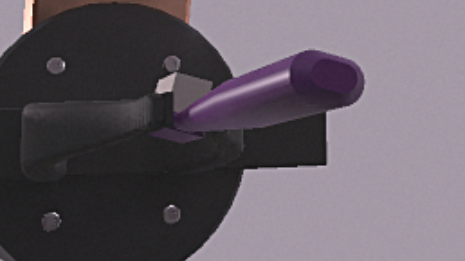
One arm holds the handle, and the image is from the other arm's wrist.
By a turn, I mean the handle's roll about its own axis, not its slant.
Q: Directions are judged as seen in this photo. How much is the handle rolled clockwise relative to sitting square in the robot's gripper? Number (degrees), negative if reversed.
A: 16
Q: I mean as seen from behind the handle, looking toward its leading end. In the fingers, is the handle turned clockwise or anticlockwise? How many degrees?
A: anticlockwise, 16°
